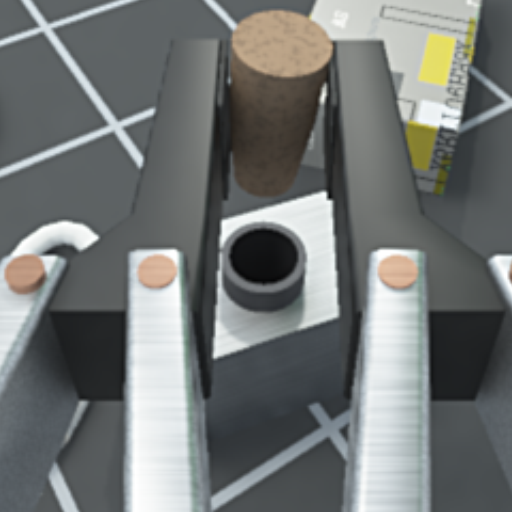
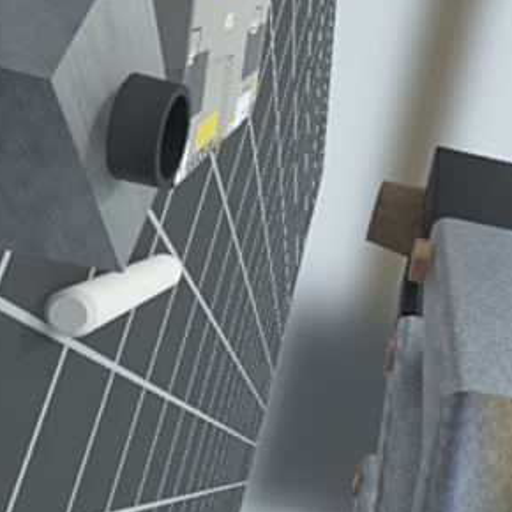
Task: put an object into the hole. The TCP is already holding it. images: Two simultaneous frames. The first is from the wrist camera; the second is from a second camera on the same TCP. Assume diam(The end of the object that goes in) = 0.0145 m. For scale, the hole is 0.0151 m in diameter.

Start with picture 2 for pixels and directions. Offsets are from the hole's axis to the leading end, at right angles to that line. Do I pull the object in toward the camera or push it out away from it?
Push it out away from the camera, 7.1 mm.

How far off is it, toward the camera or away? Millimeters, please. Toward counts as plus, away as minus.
+7.1 mm

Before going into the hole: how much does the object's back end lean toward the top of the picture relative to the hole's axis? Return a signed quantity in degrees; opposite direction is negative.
-4

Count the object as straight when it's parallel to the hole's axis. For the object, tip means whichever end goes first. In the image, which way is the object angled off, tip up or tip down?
Tip up

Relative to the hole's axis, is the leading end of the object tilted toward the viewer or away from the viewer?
Toward
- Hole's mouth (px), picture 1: (263, 255)
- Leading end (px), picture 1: (264, 173)
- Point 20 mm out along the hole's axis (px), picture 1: (265, 195)
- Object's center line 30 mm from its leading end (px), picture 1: (281, 45)
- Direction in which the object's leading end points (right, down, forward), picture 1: [-0.10, 0.71, 0.70]
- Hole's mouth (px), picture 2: (174, 137)
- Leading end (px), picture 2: (374, 210)
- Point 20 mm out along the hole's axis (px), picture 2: (291, 165)
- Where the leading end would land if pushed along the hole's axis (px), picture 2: (157, 160)
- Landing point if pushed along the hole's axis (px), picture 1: (261, 288)

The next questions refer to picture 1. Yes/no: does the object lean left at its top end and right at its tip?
no

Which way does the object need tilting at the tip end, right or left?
Right

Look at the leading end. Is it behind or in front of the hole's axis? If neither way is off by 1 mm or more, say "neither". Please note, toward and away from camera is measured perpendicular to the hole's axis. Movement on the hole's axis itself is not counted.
In front
